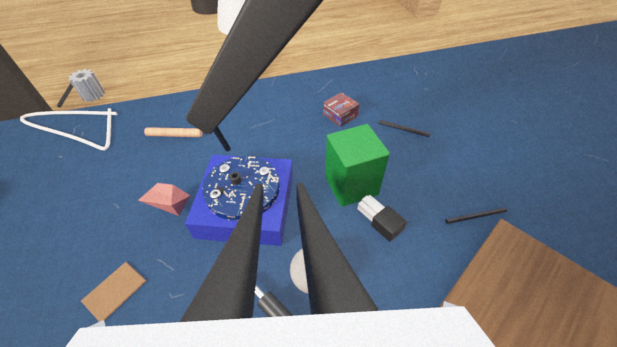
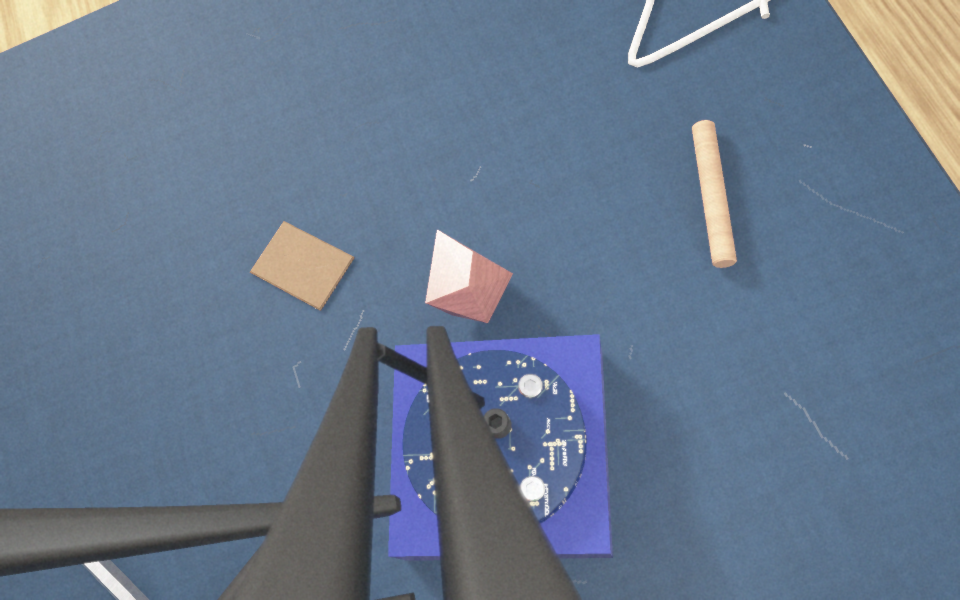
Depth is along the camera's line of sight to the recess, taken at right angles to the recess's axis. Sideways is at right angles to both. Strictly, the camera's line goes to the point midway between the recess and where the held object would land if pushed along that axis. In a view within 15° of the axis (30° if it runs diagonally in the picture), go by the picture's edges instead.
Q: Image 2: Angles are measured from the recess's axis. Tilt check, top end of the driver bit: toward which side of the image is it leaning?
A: Left

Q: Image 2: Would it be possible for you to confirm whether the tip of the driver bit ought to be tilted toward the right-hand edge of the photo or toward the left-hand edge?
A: It ought to be tilted toward the left-hand edge.

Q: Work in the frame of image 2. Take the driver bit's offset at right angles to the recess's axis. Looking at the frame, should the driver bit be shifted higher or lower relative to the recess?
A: Higher

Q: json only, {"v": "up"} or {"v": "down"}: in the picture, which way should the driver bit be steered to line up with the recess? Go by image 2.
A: {"v": "up"}
